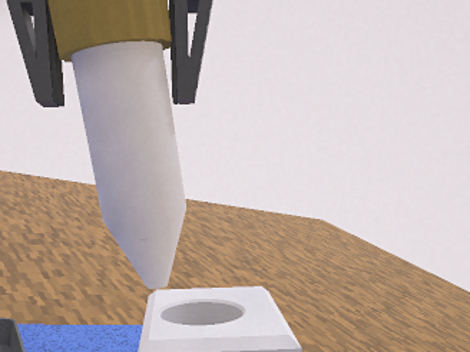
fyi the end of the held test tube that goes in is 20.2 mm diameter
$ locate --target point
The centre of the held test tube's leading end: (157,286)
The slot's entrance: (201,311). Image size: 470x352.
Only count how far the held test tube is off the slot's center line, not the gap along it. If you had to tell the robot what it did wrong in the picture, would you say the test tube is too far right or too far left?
I'd say it's too far left.
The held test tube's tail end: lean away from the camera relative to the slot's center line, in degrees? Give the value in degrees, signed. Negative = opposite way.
+0.9
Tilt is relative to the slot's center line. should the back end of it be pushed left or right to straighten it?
right
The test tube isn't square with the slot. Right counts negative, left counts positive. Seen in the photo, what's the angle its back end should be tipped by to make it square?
-6.7°
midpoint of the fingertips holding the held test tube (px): (117,102)
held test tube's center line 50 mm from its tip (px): (120,70)
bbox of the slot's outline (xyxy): [160, 299, 242, 324]
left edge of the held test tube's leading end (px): (147,287)
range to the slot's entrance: 13.8 cm
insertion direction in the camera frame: [0.02, 0.95, 0.30]
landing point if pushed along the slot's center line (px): (158,312)
